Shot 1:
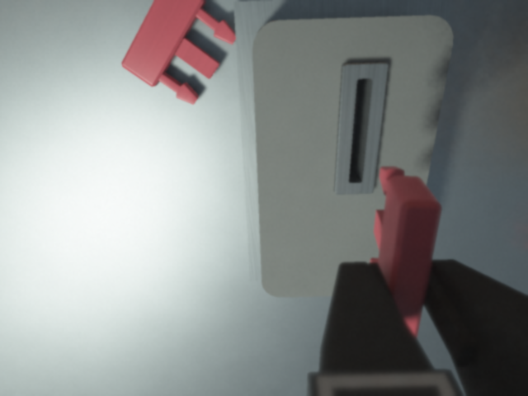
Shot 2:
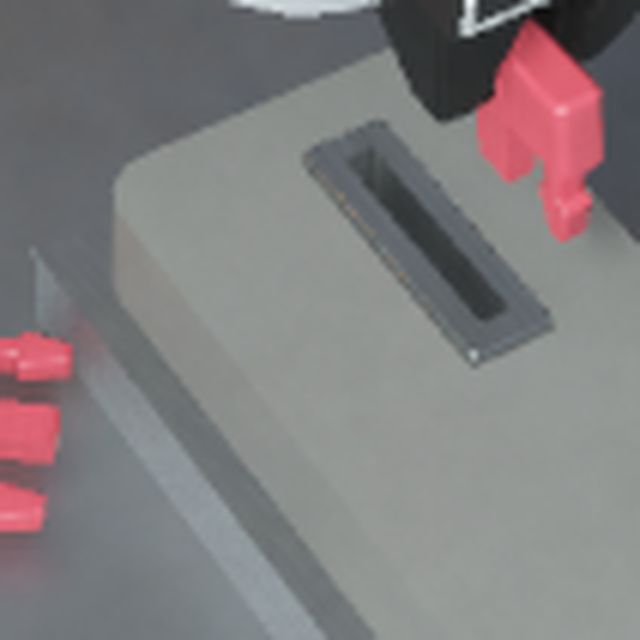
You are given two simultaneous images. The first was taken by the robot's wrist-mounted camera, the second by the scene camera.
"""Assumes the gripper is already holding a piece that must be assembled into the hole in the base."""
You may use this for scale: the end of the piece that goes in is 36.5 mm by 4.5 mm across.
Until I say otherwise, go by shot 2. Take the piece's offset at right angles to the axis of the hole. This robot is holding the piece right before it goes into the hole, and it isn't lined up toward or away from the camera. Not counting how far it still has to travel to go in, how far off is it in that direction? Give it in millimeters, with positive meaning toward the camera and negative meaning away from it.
+12.5 mm

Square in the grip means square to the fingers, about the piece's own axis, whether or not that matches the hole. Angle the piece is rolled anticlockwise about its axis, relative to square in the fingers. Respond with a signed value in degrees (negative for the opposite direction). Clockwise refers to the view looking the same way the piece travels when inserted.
0

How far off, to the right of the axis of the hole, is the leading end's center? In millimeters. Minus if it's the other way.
10.6

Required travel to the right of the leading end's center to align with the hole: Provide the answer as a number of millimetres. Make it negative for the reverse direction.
-10.6

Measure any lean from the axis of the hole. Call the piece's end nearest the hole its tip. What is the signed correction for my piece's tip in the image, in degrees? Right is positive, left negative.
-8°

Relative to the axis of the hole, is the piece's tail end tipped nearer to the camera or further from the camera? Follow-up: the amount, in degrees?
3° nearer

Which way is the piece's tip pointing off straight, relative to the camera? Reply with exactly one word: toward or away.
away
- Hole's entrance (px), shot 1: [359, 134]
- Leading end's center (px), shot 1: [382, 220]
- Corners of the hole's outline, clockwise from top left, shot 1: [357, 78], [372, 78], [362, 183], [348, 183]
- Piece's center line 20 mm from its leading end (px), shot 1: [396, 258]
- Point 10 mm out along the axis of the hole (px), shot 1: [367, 143]
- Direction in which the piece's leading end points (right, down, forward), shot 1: [0.13, -0.40, 0.91]
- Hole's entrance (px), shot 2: [425, 233]
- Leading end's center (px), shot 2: [507, 162]
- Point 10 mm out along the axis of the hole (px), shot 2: [430, 188]
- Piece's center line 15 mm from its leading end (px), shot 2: [502, 92]
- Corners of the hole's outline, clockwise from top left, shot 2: [343, 159], [372, 146], [510, 309], [481, 323]
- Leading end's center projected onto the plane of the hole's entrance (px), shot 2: [490, 305]
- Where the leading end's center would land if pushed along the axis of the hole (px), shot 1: [356, 177]

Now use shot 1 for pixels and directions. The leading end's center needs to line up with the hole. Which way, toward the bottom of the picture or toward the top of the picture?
Up
